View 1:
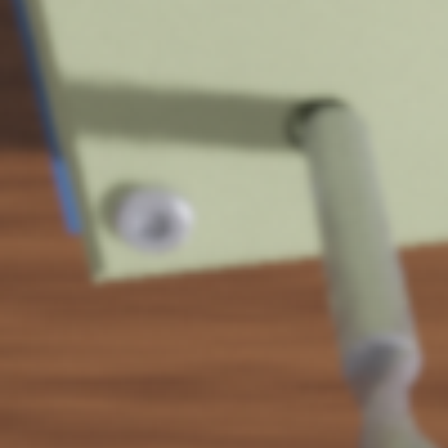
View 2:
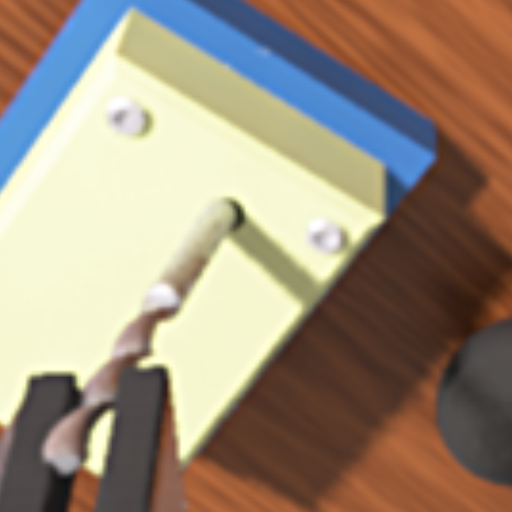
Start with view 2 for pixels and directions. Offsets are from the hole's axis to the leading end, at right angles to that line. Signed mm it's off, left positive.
1 mm
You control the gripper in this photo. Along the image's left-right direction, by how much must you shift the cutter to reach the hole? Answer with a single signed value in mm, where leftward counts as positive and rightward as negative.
-1 mm
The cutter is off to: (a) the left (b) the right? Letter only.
a
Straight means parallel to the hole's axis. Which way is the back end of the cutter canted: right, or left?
It's canted left.
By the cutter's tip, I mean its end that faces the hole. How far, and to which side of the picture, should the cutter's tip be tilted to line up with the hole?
9° to the left
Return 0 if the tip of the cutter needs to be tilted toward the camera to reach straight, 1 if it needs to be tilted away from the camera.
0
